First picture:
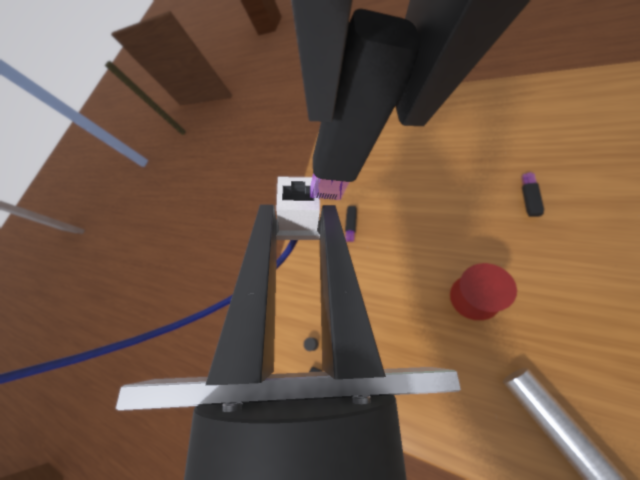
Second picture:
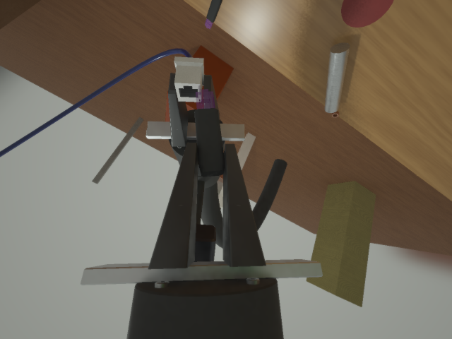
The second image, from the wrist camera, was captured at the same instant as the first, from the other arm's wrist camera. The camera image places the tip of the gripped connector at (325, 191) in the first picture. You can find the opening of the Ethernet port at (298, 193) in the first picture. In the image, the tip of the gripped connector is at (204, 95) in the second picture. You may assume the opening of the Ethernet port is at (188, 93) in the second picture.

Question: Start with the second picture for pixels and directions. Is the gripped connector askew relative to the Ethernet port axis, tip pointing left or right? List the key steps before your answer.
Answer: Tip at (204, 95)
50 mm back along its center line: (211, 164)
If it were straight, that would be at (201, 161)
The difference has a component of 10.5 px right
At about 1.74 px/mm, that's 10.5 / 1.74 = 6.0 mm
Its rear end leans asin(6.0 / 50) = 7° that way, so its tip points left
Answer: left

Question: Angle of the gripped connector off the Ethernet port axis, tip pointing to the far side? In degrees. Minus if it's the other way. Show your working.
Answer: Tip at (204, 95)
50 mm back along its center line: (211, 164)
If it were straight, that would be at (201, 161)
The difference has a component of 2.2 px to the far side
At about 0.75 px/mm, that's 2.2 / 0.75 = 2.9 mm
Its rear end leans asin(2.9 / 50) = 3° that way, so its tip points to the near side
Answer: -3

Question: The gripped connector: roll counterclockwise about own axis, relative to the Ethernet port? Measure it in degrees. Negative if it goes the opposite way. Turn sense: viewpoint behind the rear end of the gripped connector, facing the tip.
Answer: -1
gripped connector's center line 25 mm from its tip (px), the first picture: (342, 145)
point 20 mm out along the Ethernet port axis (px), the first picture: (298, 154)
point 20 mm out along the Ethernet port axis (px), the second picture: (186, 117)
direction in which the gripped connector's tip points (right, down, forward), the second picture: [-0.12, -0.94, 0.31]
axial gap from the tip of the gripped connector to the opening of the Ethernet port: 1.0 mm
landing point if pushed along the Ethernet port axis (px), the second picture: (204, 93)
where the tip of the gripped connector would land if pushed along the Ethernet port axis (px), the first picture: (325, 193)
